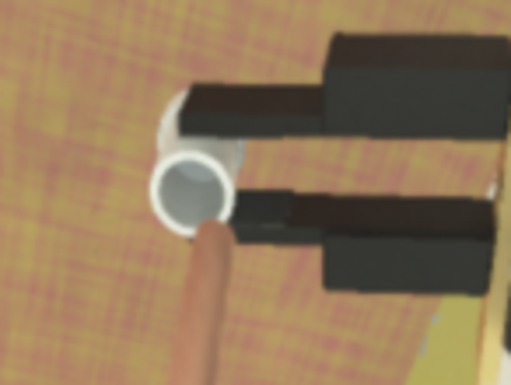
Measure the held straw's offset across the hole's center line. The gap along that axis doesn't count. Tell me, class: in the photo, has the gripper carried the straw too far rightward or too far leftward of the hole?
It has carried it too far rightward.
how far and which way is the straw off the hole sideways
7.0 mm right
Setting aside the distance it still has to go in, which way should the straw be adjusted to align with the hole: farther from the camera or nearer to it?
Farther
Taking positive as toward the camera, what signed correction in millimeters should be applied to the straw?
-2.5 mm
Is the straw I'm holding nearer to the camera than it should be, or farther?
It's nearer than it should be.
